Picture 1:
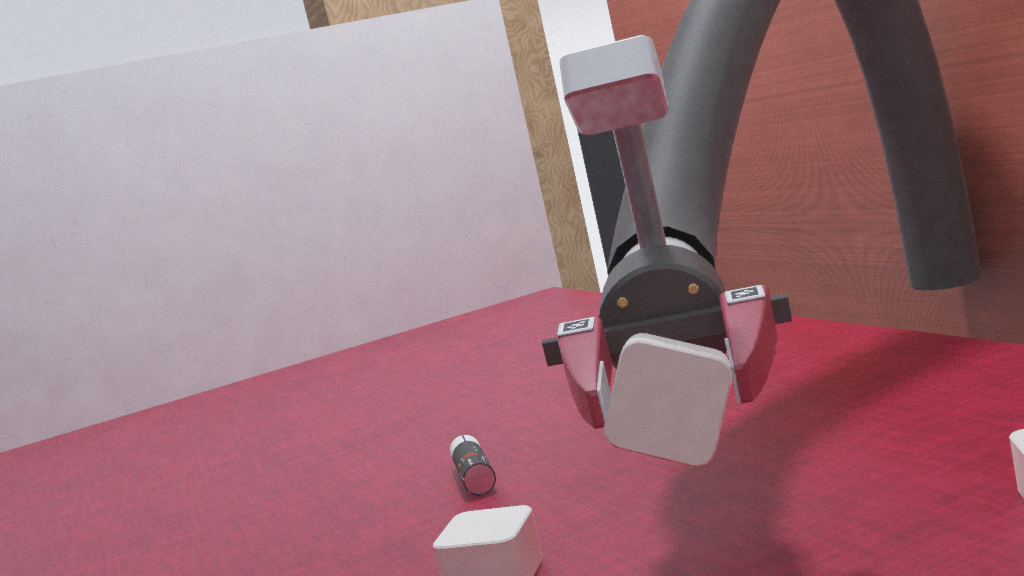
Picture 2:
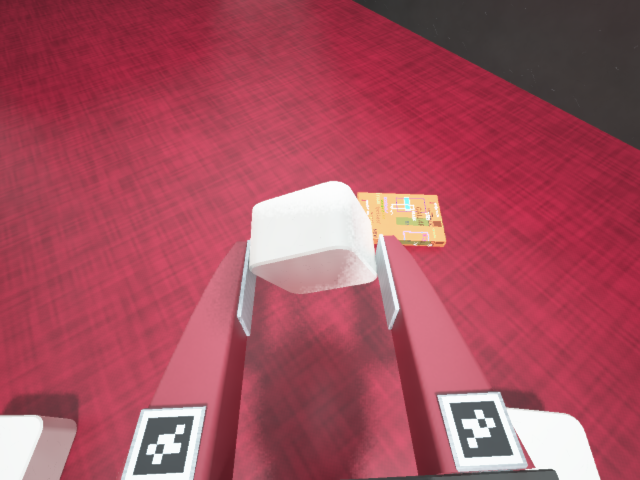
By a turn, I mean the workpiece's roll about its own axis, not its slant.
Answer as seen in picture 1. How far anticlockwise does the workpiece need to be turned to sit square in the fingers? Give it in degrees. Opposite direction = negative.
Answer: +24
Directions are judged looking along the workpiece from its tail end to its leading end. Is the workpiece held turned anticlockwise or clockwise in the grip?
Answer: anticlockwise
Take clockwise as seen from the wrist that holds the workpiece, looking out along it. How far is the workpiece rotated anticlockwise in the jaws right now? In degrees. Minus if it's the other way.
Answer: +24
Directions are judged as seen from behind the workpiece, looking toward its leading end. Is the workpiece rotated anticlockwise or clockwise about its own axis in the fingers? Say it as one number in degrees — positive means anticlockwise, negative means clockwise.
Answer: +24
